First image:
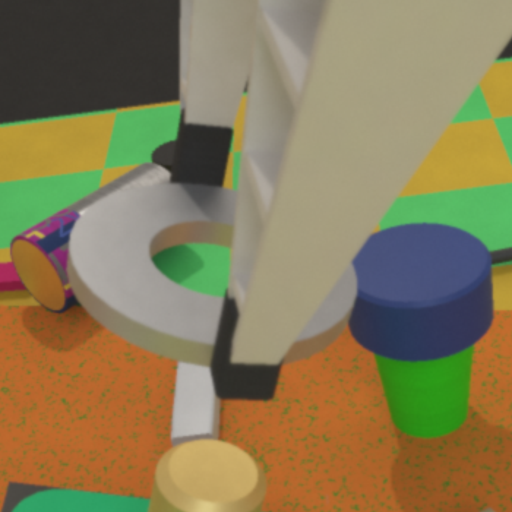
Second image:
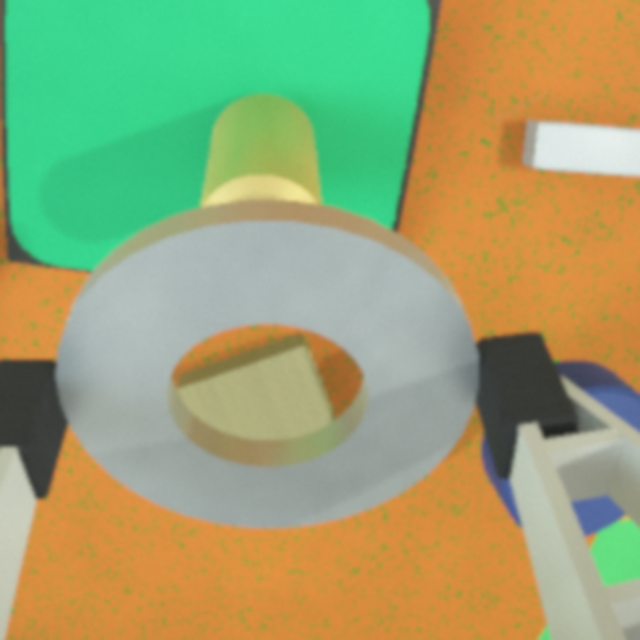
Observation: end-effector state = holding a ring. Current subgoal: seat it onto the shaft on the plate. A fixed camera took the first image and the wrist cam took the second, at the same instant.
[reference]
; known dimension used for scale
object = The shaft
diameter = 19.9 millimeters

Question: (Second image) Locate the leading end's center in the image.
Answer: (267, 374)

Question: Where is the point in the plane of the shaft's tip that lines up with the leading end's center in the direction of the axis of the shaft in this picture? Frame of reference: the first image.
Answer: (176, 463)

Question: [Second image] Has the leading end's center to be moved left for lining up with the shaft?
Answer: Yes

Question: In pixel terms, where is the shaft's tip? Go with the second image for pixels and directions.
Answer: (260, 237)

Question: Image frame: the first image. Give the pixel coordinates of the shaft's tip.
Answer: (213, 470)

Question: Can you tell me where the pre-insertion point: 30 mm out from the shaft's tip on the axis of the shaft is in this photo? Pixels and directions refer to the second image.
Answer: (258, 363)

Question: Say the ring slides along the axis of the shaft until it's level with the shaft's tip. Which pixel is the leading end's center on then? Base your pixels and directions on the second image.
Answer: (268, 200)

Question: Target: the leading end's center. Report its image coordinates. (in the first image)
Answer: (212, 280)

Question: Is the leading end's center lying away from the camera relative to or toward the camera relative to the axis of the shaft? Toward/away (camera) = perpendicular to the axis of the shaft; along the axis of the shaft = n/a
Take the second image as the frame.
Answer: Toward

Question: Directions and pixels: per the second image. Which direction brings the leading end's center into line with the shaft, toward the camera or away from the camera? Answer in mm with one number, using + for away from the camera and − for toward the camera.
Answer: 7

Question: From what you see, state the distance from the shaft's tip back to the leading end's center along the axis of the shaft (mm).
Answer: 39 mm
